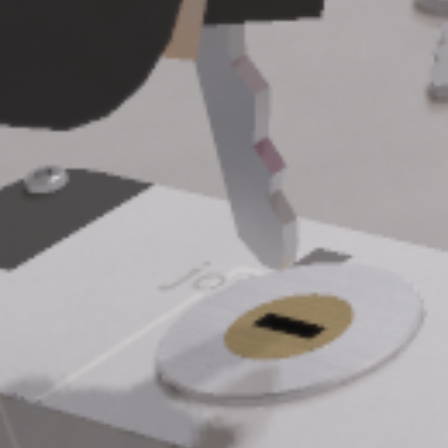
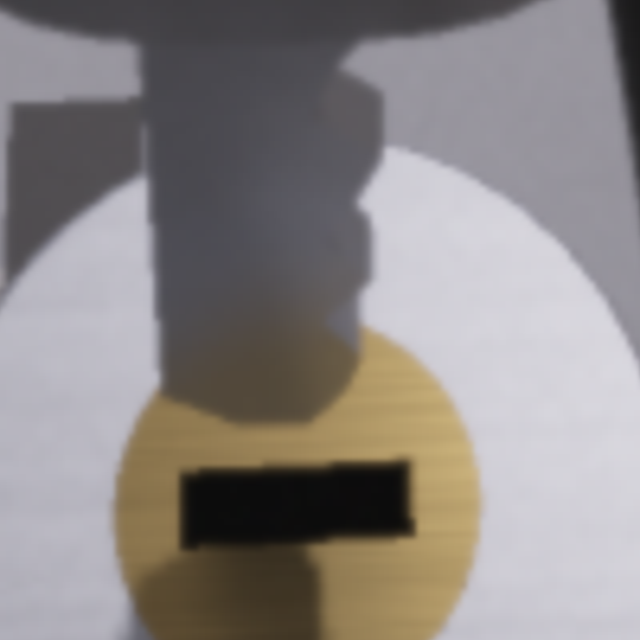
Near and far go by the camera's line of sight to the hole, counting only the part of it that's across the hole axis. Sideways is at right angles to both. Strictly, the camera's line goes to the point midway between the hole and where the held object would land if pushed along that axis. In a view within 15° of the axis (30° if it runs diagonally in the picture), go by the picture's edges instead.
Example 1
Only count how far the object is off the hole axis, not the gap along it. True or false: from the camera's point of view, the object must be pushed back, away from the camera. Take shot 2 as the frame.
False

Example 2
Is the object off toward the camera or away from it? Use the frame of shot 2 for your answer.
away

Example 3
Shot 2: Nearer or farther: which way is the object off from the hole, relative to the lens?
Farther

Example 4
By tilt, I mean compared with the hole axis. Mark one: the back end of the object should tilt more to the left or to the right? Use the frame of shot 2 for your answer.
left

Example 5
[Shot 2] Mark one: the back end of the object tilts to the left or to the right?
right

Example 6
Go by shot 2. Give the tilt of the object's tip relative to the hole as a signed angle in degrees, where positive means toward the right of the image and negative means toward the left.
-4°
